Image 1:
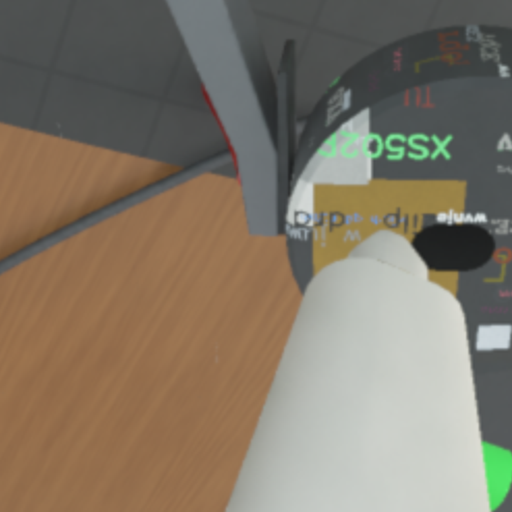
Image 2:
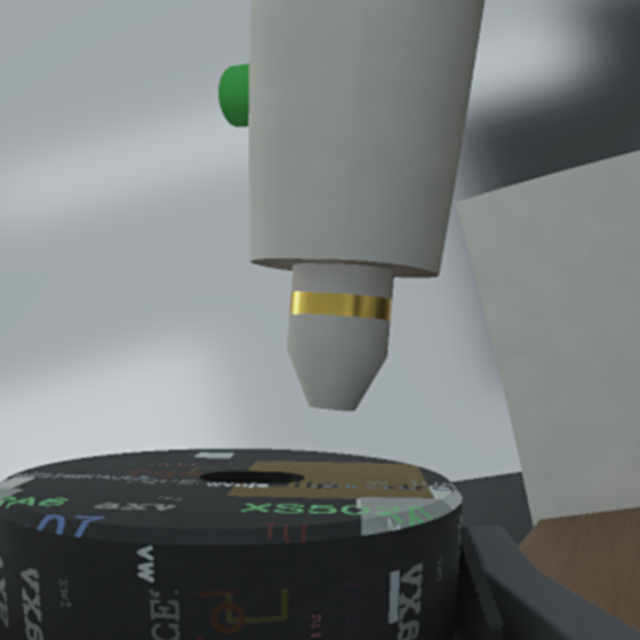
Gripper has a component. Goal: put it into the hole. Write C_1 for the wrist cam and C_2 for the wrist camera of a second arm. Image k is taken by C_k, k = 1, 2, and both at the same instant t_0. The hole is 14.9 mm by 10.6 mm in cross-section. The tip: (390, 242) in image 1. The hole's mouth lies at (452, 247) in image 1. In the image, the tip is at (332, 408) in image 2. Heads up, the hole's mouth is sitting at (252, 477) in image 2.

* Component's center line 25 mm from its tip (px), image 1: (379, 347)
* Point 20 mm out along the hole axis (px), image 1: (459, 324)
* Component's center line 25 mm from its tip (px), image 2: (348, 211)
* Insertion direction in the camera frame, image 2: [-0.02, 0.99, 0.17]
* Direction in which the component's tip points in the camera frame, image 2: [-0.08, 0.98, 0.17]
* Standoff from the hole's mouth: 10.5 mm
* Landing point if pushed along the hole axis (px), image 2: (330, 490)
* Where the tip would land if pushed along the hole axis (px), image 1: (389, 204)
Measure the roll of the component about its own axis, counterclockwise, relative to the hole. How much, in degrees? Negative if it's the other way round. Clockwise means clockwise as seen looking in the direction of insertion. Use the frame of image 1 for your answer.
-25
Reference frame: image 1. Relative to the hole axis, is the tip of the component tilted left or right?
Right
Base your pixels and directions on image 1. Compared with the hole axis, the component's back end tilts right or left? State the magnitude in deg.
4° left
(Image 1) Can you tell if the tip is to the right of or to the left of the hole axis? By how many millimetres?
10.4 mm left
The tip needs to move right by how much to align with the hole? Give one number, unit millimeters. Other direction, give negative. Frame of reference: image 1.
10.4
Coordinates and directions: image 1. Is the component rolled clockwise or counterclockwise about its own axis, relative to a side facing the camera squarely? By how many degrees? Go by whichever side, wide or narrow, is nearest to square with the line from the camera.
23° clockwise
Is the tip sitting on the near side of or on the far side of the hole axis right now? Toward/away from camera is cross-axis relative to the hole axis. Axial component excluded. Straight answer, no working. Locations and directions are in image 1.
Near side
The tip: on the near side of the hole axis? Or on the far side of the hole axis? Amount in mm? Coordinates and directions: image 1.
10.1 mm to the near side
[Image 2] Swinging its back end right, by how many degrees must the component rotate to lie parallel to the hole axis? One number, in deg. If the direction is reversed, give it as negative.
-4
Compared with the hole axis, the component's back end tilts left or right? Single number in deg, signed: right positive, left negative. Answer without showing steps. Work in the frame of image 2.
4
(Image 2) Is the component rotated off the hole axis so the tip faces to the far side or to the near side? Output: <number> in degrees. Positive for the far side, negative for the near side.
0
